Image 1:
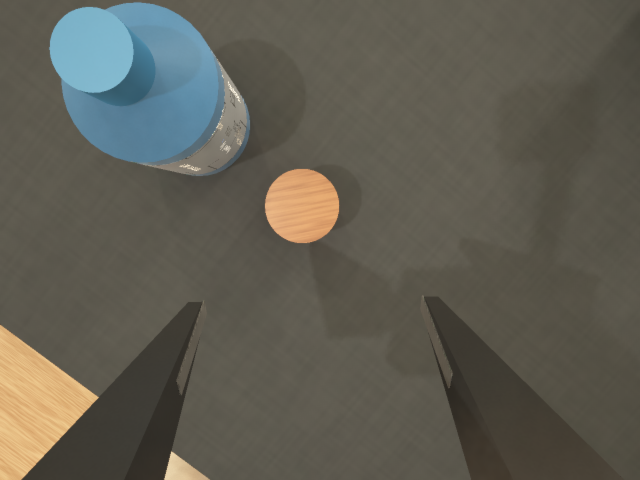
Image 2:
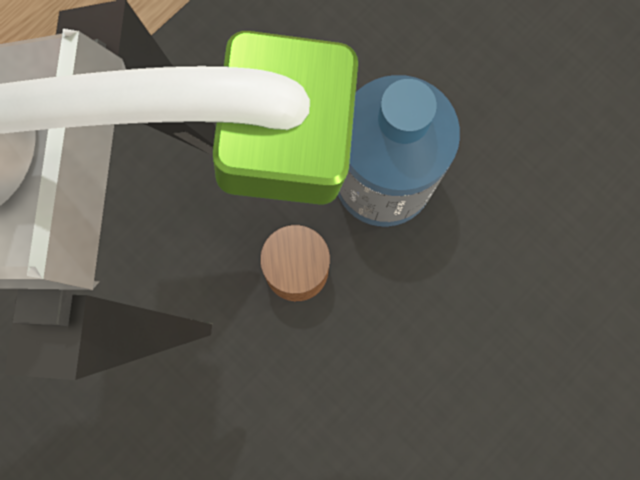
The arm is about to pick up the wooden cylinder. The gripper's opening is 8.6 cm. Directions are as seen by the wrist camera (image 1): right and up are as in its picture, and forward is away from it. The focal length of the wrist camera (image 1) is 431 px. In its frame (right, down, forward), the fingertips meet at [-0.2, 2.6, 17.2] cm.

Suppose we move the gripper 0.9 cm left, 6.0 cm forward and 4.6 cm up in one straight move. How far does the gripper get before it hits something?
All the way

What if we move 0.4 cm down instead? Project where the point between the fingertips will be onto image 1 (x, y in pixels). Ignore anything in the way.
[313, 313]

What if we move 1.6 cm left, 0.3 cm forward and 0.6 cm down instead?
[275, 317]
